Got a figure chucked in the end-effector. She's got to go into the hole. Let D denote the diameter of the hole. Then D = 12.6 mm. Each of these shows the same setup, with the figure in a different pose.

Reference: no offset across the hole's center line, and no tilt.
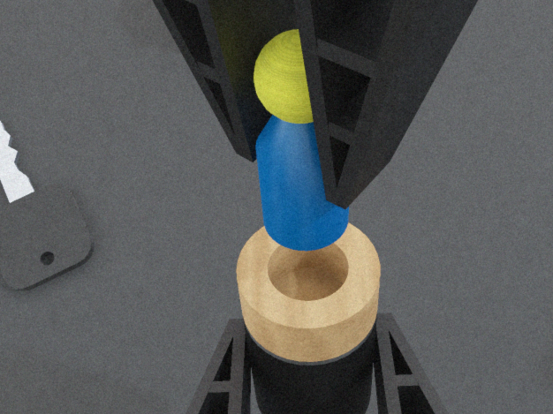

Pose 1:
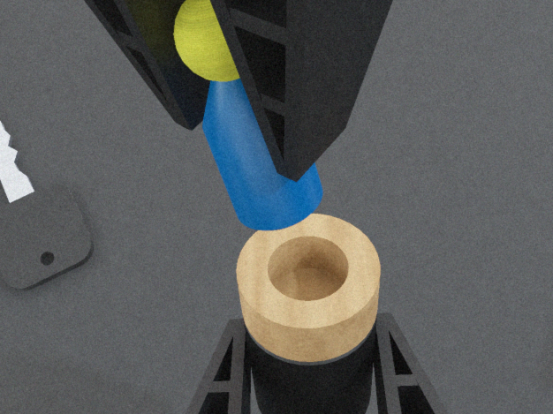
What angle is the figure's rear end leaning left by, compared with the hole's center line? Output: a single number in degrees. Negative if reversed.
+12

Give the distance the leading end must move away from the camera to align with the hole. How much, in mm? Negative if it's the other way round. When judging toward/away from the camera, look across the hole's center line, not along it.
+1.7

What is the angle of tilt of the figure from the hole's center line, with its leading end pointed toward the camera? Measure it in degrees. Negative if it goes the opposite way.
+10
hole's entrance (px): (307, 267)
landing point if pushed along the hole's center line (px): (286, 277)
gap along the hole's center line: 16.9 mm

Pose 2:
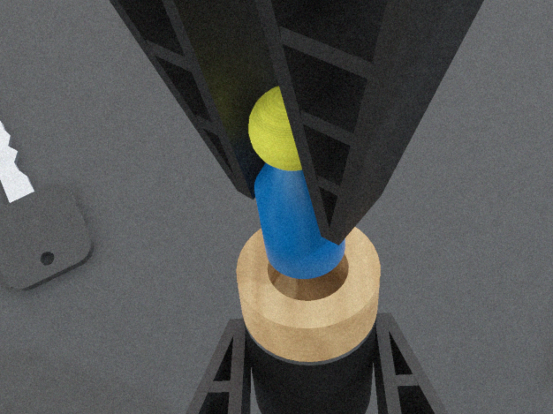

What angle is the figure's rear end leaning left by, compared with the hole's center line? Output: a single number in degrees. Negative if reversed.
+2

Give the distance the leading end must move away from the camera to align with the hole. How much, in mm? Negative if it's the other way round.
-1.6

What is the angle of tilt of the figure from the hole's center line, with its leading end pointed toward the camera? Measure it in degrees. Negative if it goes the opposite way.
-3
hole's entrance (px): (307, 267)
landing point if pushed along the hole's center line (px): (306, 259)
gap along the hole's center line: 2.9 mm

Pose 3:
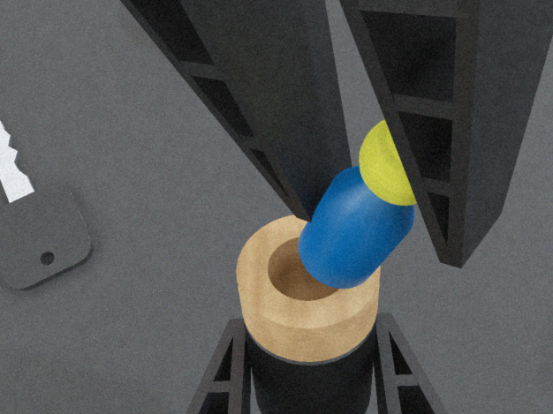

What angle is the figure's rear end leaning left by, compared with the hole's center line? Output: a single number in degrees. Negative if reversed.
-18

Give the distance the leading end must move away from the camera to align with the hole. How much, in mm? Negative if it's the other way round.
+0.6

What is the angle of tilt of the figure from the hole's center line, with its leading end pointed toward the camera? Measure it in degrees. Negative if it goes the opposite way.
-12
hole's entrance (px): (307, 267)
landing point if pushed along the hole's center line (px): (336, 270)
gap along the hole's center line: 4.4 mm

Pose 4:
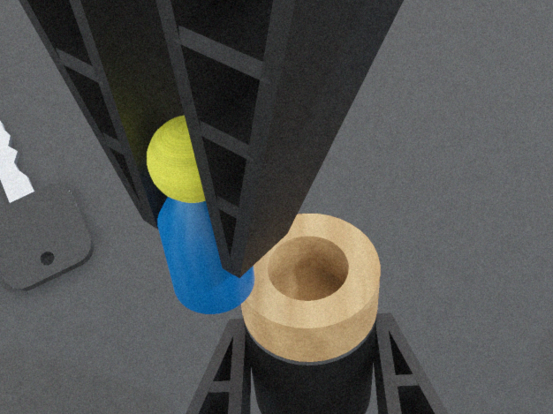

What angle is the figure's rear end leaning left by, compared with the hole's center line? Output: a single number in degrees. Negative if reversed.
0

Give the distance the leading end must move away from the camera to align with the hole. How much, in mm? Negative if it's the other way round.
+2.0

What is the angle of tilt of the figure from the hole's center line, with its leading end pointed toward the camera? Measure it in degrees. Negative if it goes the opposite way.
0
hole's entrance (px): (307, 267)
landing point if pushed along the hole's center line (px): (216, 289)
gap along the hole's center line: 1.8 mm

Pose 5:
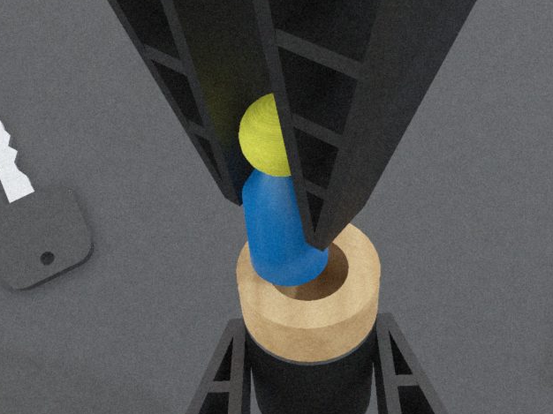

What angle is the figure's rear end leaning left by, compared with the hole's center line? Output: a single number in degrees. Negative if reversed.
0

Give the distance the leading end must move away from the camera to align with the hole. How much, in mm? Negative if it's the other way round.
-2.2

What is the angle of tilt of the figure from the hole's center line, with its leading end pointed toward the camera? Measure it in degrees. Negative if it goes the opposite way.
0
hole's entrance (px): (307, 267)
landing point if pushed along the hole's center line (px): (289, 257)
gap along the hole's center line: 0.1 mm

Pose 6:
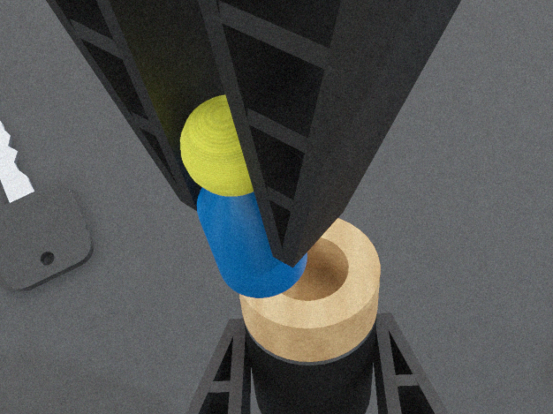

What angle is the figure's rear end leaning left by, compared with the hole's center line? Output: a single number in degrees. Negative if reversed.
+4

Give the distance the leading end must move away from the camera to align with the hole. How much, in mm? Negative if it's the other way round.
+7.2

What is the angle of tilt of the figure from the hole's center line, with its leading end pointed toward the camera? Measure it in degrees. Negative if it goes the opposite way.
-9
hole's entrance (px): (307, 267)
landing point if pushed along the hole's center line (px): (268, 309)
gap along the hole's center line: 12.0 mm

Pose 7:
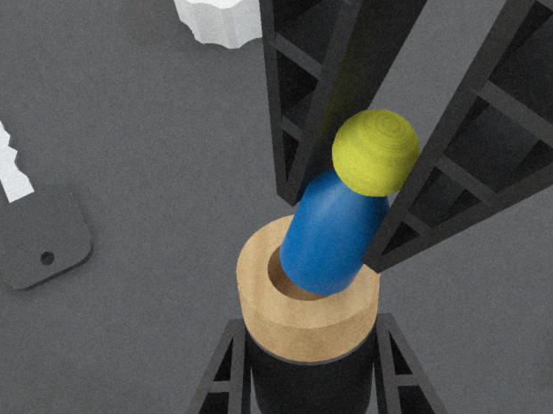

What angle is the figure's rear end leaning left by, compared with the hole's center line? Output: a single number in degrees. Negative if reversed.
-17

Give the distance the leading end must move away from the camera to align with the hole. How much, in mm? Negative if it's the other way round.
+0.7

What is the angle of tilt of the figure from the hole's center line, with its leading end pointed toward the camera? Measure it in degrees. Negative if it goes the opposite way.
-5
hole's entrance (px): (307, 267)
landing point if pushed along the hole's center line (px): (317, 270)
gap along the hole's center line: 2.3 mm
